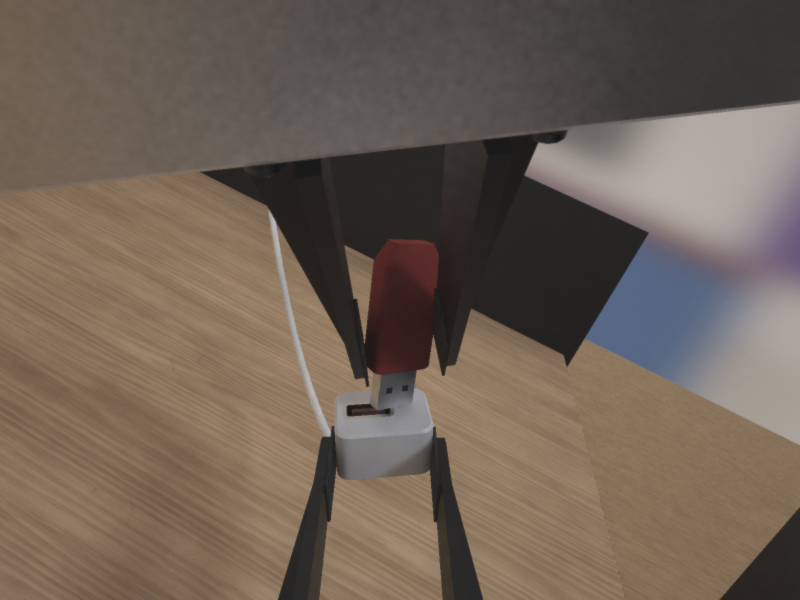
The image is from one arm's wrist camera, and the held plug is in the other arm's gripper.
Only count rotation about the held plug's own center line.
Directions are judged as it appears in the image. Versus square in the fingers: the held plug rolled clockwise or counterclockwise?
Counterclockwise
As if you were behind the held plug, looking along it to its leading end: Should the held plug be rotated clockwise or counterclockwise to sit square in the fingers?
Clockwise
